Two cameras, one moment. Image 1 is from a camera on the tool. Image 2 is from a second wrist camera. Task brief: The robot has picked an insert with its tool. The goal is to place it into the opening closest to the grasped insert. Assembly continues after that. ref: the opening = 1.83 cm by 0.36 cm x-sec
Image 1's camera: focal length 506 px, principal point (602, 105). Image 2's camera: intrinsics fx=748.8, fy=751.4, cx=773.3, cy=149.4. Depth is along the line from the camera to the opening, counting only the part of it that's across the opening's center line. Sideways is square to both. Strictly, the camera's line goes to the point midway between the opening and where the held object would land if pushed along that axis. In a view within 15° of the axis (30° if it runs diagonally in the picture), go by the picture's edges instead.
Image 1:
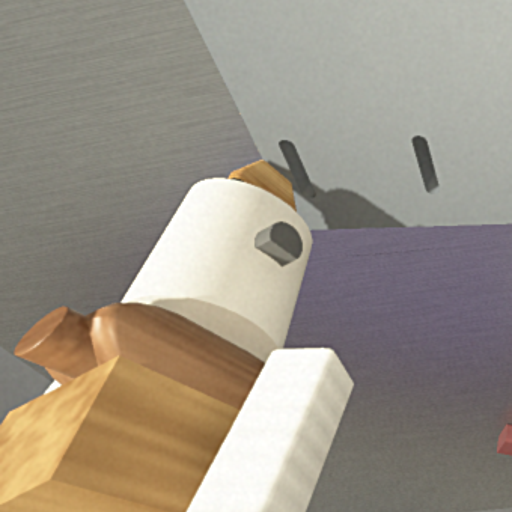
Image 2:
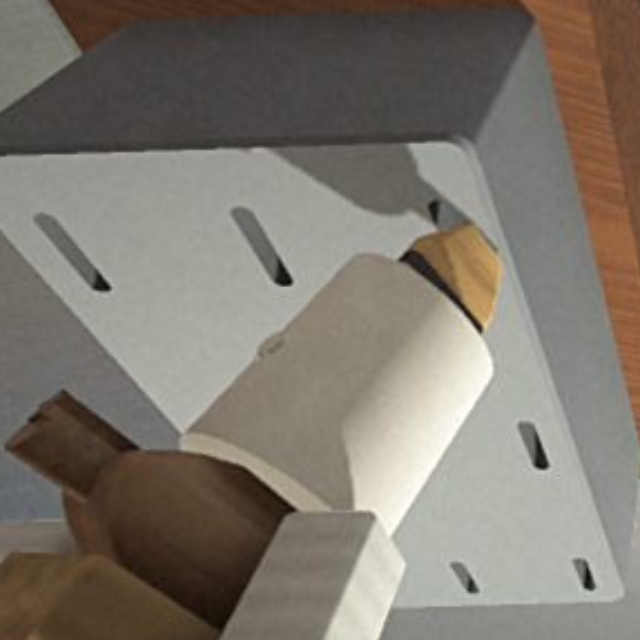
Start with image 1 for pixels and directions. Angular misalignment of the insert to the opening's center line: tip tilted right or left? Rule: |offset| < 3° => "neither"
Left

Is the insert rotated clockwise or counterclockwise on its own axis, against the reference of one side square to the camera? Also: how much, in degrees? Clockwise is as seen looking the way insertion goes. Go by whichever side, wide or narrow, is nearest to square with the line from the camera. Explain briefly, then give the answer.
Across its tip, its midline runs from (259, 160) to (290, 186)
Square to the camera, that would run from (252, 167) to (297, 179)
So it's rolled about 33° clockwise
Answer: Clockwise, 33°

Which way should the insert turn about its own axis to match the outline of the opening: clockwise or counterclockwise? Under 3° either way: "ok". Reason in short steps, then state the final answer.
Across its tip, its midline runs from (259, 160) to (290, 186)
Matched to the opening, that would run from (267, 158) to (282, 188)
So it's rolled about 22° counterclockwise
Answer: Clockwise

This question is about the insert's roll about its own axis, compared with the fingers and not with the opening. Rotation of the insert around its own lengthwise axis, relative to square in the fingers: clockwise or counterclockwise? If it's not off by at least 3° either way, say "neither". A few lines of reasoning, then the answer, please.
Across its tip, its midline runs from (259, 160) to (290, 186)
Square in the fingers, that would run from (267, 158) to (282, 188)
So it's rolled about 22° counterclockwise
Answer: Counterclockwise

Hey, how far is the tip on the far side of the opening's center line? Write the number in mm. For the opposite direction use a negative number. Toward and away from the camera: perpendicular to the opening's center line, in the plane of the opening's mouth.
3.8

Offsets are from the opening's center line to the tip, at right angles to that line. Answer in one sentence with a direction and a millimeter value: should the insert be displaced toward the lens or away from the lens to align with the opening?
It should be displaced 3.8 mm toward the lens.
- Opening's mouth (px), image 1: (297, 170)
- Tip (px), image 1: (275, 173)
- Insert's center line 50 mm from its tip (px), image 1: (190, 372)
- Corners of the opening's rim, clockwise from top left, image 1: (276, 140), (292, 140), (317, 197), (303, 198)
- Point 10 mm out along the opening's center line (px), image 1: (276, 198)
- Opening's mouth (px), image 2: (453, 242)
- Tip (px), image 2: (483, 243)
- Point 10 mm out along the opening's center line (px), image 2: (431, 288)
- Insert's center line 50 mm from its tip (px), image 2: (244, 553)
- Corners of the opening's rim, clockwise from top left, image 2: (425, 201), (448, 200), (478, 280), (457, 280)
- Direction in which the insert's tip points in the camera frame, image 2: [0.22, -0.58, 0.78]
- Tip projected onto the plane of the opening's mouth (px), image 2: (484, 240)
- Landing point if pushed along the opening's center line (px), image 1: (276, 171)

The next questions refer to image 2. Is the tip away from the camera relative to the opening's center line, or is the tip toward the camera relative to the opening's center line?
Toward

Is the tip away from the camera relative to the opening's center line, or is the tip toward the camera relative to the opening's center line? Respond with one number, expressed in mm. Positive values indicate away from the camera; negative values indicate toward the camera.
-2.9
